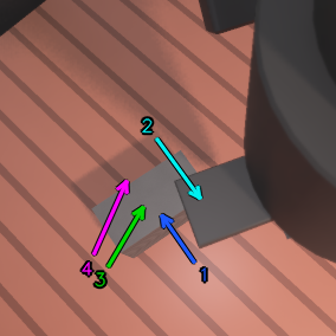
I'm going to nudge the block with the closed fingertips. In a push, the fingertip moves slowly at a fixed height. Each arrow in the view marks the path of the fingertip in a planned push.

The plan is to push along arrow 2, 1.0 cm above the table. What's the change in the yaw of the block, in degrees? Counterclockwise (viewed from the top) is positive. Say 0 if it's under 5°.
-43
